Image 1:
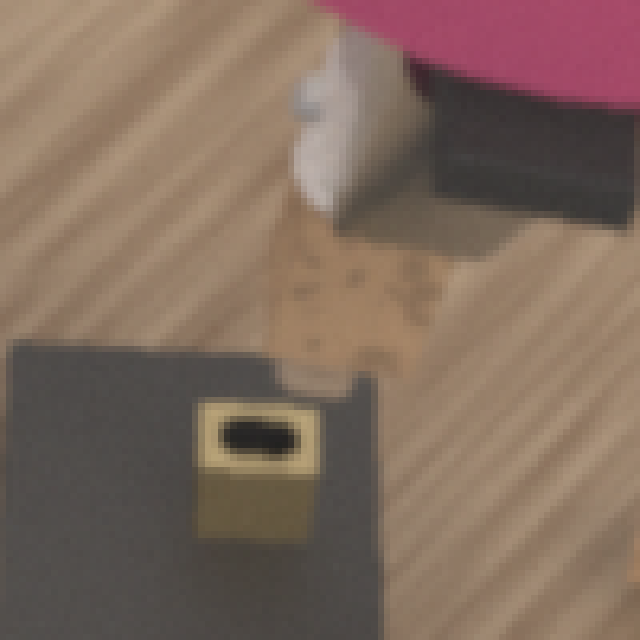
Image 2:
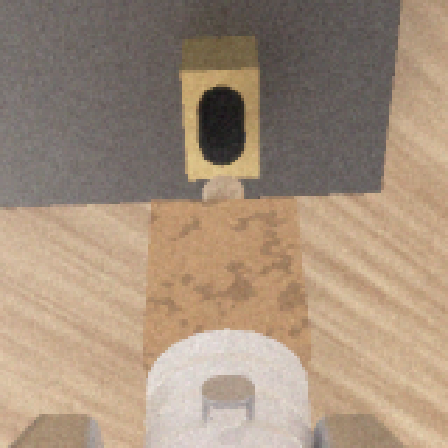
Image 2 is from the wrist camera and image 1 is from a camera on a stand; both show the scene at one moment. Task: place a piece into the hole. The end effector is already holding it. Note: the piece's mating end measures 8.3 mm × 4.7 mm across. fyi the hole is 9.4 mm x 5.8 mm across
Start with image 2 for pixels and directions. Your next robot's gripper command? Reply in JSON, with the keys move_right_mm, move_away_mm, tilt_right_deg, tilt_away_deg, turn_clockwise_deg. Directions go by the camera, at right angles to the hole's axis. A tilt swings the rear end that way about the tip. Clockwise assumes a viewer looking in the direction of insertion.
{"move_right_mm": 0.0, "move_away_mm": -5.0, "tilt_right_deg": 0, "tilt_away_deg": -8, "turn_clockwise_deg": -1}
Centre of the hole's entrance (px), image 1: [259, 437]
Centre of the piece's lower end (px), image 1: [313, 380]
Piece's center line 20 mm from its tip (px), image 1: [357, 259]
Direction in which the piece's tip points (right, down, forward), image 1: [-0.19, 0.72, 0.66]
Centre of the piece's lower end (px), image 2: [223, 205]
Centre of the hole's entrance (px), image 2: [221, 126]
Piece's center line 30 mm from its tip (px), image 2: [226, 389]
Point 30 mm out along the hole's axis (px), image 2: [224, 249]
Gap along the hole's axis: 10.2 mm
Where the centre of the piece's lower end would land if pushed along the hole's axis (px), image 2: [222, 168]
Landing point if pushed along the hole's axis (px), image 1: [304, 440]
